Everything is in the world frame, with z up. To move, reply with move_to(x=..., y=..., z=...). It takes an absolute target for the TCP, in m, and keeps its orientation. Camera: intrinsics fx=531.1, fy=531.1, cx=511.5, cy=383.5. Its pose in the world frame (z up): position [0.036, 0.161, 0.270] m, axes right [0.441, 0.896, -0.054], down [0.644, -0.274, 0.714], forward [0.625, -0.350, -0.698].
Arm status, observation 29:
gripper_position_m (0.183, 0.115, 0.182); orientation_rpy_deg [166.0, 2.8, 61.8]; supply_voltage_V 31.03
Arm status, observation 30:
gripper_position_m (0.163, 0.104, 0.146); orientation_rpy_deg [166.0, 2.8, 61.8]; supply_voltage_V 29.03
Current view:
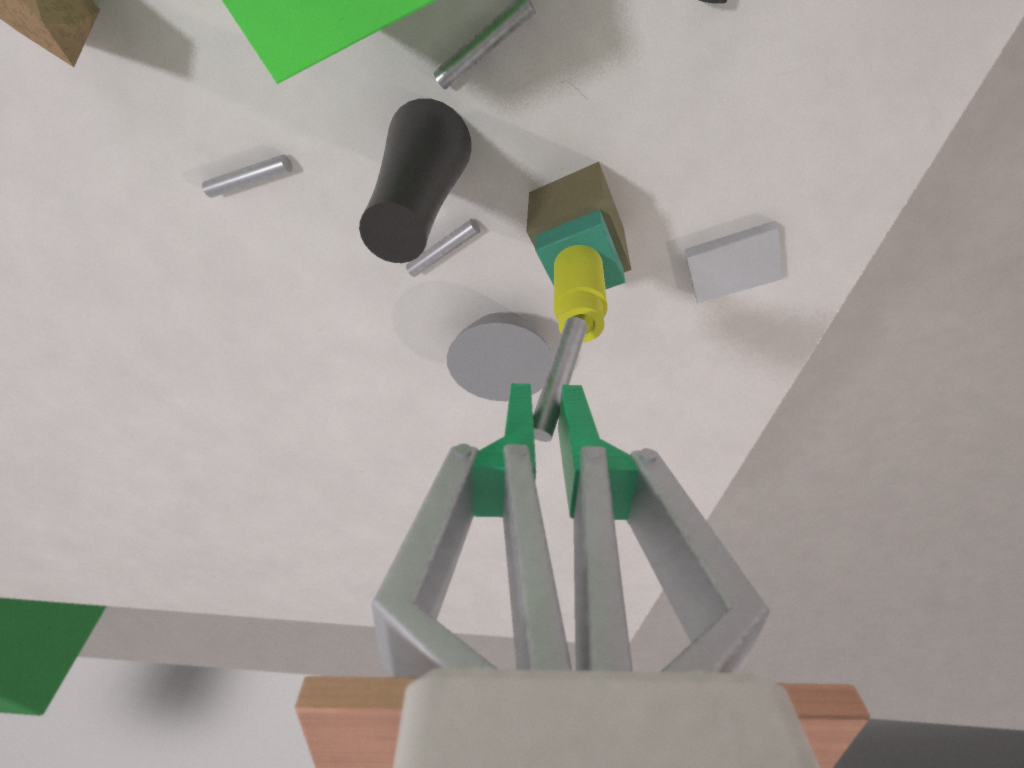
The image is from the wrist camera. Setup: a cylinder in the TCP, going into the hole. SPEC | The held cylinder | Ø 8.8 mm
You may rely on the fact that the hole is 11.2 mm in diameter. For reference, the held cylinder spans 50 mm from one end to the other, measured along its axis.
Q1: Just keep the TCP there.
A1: move_to(x=0.163, y=0.104, z=0.146)
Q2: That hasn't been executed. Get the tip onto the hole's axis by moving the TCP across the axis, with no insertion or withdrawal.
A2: move_to(x=0.172, y=0.103, z=0.146)
